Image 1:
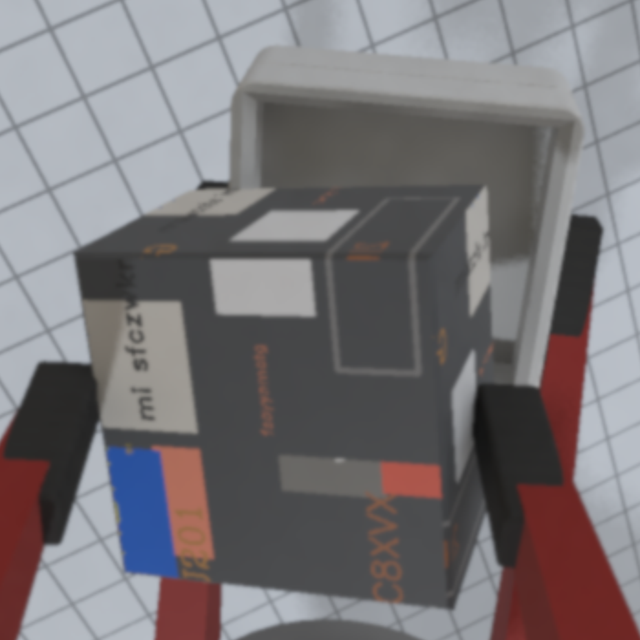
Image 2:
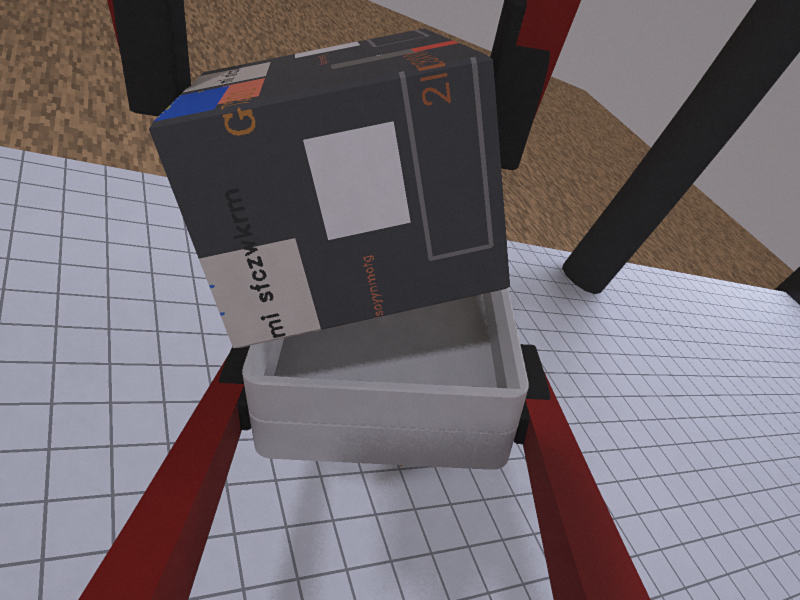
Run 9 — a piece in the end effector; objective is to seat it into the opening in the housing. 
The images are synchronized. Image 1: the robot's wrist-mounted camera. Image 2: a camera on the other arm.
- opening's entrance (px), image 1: [391, 256]
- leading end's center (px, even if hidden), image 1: [344, 331]
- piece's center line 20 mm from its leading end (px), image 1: [304, 380]
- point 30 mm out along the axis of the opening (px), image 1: [383, 344]
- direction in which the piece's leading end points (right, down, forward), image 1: [0.31, -0.31, 0.90]
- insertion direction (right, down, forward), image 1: [0.11, -0.45, 0.89]
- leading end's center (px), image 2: [361, 260]
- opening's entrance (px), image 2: [390, 298]
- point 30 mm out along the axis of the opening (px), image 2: [397, 178]
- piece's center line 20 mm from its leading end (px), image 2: [339, 164]
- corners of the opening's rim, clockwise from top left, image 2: [301, 236], [485, 247], [509, 381], [262, 368]
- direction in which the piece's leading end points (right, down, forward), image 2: [0.16, 0.85, 0.51]
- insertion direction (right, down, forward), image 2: [-0.05, 0.79, 0.62]
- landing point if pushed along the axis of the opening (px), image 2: [360, 317]
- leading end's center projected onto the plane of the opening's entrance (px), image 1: [351, 289]

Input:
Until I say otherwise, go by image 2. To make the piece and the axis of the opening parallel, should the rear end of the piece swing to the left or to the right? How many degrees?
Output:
12° right

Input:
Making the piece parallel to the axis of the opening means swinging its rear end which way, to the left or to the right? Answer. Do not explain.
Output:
right

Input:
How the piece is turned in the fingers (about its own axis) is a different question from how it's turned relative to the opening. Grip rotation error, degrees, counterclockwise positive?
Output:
+9°

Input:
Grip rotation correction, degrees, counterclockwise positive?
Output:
-9°

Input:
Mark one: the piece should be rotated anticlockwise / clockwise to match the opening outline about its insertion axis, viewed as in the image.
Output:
clockwise

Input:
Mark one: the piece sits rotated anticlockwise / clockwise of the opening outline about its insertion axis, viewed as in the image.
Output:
anticlockwise

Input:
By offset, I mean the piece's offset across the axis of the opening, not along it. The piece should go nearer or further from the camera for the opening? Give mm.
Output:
Further, 6.8 mm.

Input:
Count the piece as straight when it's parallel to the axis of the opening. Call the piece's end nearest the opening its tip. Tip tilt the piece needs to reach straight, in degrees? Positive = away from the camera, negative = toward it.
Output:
+8°

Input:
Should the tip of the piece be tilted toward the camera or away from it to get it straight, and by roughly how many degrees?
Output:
Away from the camera, 8°
